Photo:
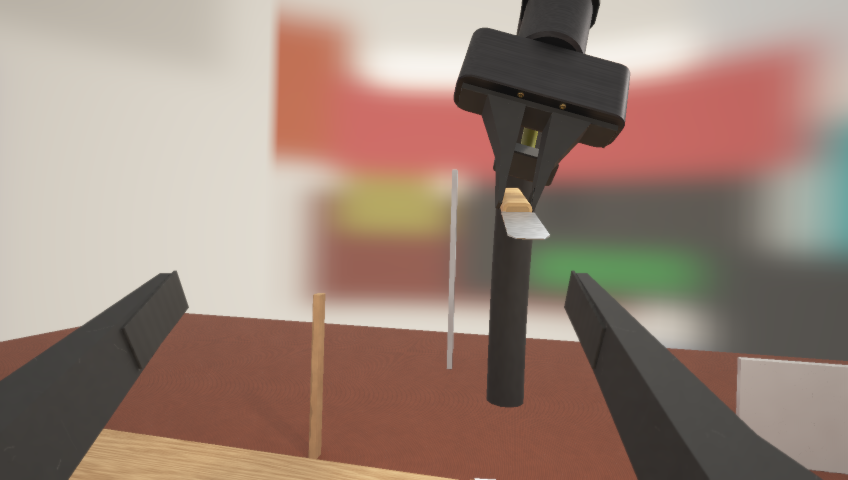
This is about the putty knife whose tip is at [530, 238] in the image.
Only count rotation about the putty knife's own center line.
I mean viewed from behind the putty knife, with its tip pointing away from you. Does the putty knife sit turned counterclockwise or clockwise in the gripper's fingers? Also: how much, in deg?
15° clockwise
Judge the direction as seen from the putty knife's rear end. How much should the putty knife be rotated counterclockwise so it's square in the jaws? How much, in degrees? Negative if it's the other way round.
15
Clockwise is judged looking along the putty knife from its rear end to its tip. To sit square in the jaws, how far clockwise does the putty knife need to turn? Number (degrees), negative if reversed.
-15
